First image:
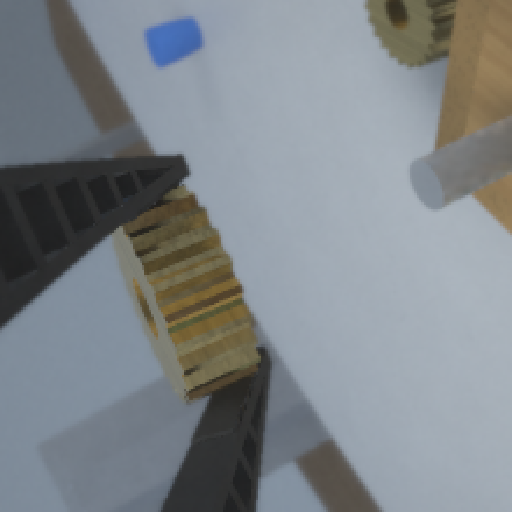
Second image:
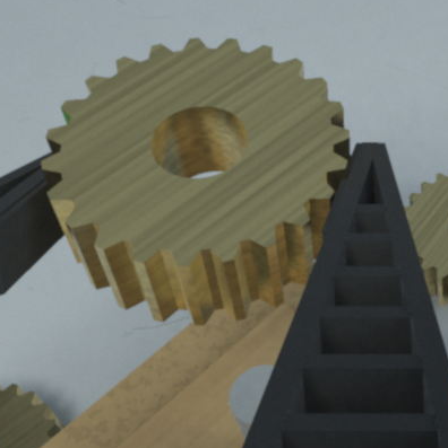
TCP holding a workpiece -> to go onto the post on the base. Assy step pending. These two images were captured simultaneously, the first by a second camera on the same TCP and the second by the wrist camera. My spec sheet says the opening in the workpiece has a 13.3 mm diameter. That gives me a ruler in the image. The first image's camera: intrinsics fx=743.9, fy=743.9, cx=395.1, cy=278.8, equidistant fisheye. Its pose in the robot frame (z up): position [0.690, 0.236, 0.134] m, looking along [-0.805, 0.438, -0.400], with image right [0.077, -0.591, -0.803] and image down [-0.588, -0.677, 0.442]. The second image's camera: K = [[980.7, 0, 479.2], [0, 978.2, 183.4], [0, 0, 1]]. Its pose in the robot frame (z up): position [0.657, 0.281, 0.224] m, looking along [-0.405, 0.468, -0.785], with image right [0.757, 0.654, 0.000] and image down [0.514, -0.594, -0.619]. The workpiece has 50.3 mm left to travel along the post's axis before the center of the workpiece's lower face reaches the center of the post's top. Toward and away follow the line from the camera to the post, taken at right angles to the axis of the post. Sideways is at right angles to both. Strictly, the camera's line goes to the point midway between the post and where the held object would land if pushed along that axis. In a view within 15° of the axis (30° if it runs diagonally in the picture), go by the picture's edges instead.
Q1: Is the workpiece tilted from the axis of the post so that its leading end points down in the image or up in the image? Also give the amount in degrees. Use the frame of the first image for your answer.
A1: Down, 5°

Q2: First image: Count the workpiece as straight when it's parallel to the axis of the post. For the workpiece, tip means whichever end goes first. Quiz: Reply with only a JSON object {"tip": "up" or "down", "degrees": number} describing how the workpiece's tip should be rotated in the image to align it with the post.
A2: {"tip": "up", "degrees": 5}

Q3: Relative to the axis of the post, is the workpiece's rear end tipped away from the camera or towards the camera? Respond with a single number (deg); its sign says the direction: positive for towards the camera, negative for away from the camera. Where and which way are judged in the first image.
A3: 2

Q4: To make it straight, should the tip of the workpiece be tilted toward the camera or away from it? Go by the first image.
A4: The tip should be tilted 2° toward the camera.
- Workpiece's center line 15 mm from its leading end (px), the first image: (146, 308)
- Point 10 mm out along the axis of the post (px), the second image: (252, 369)
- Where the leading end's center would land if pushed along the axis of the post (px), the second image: (268, 361)
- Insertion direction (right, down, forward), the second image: [0.00, 0.62, 0.79]
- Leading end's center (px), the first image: (213, 280)
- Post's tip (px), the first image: (425, 185)
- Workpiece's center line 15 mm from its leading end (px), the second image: (199, 142)

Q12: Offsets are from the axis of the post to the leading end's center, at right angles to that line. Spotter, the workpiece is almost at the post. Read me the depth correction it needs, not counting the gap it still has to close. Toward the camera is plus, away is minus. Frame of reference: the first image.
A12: +6.6 mm

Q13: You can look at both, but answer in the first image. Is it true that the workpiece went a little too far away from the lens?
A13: Yes
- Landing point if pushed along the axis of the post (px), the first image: (409, 183)
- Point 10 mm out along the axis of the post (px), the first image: (389, 203)
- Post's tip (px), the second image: (262, 394)
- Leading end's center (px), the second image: (213, 205)
